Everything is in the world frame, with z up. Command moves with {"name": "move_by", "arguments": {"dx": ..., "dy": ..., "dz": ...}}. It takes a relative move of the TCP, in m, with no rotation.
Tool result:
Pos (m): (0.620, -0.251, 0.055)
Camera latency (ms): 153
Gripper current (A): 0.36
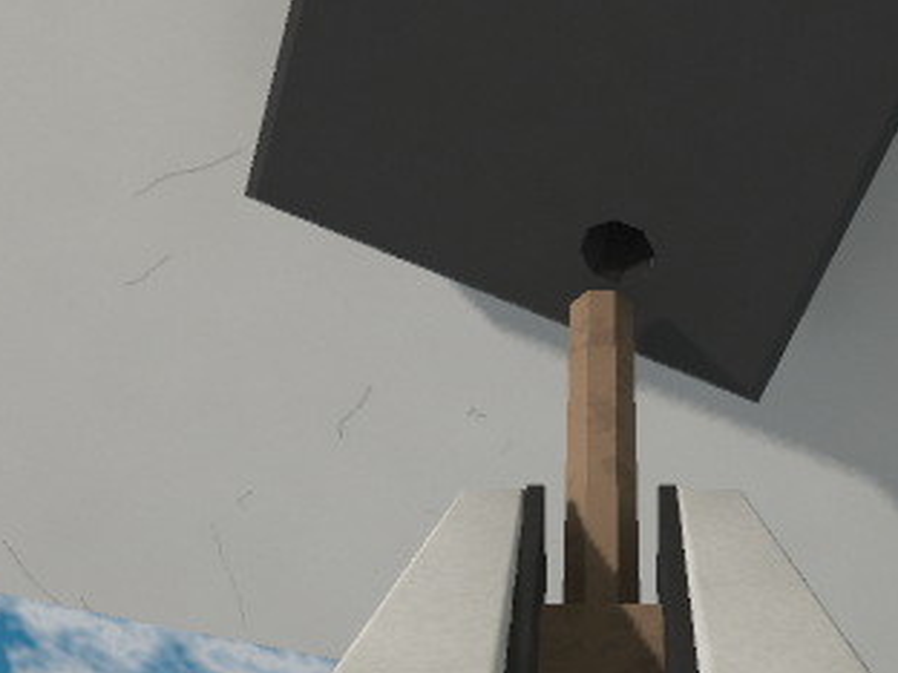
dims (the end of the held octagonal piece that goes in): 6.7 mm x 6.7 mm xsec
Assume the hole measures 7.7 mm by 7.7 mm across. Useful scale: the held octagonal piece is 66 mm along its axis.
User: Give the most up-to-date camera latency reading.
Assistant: 153 ms
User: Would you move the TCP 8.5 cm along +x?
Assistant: {"name": "move_by", "arguments": {"dx": 0.085, "dy": 0.000, "dz": 0.000}}
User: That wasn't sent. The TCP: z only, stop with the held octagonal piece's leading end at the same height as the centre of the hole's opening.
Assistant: {"name": "move_by", "arguments": {"dx": 0.000, "dy": 0.000, "dz": -0.003}}
